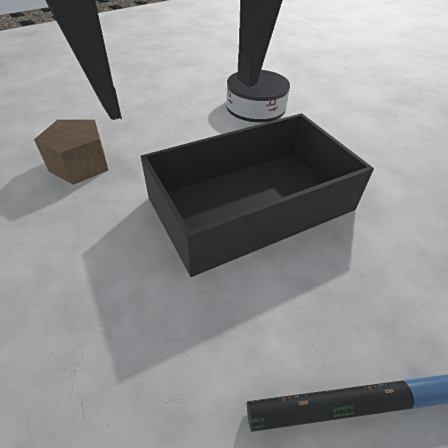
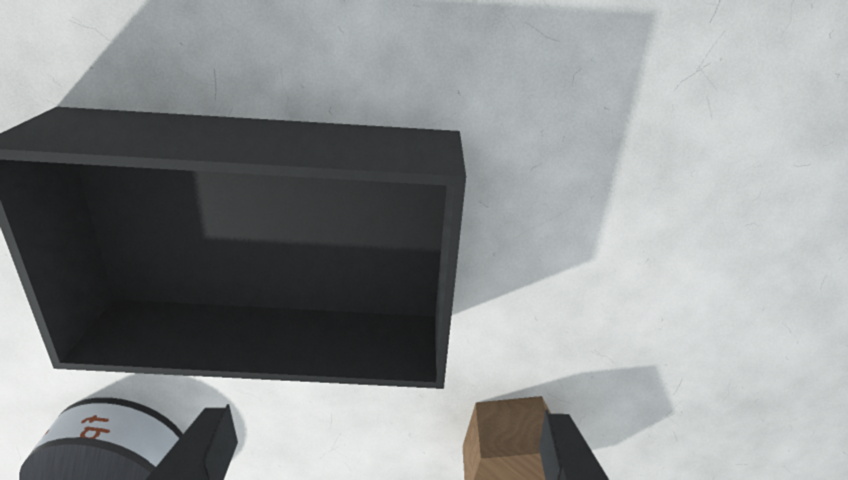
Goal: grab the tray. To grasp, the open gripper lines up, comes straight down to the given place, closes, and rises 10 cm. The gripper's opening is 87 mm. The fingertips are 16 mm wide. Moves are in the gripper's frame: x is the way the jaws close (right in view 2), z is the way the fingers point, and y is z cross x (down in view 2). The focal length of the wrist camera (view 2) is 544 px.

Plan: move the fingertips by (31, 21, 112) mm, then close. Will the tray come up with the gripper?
Yes.
